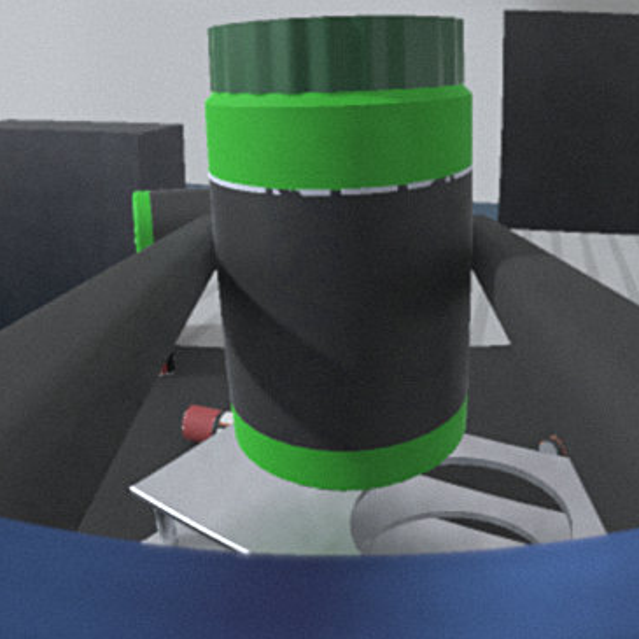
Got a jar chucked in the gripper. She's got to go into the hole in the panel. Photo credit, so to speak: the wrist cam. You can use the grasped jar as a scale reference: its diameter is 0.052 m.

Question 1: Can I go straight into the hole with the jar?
No. Shift the jar 27 mm right and 4 mm toward the camera. Then guide it straight in.
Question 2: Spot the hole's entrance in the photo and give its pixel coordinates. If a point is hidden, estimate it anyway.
[462, 519]
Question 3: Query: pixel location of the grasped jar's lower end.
[350, 426]
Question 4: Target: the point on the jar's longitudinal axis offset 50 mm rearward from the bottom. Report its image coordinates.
[342, 215]
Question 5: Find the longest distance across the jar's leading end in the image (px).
211 px
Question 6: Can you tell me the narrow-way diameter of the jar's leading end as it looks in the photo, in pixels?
114 px
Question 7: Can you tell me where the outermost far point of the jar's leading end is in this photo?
[360, 376]
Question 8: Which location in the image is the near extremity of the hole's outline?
[465, 599]
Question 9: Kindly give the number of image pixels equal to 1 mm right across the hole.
4.2
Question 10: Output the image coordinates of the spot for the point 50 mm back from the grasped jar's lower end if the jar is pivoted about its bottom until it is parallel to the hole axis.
[350, 215]
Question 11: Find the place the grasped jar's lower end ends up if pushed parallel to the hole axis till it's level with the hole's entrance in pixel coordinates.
[350, 505]
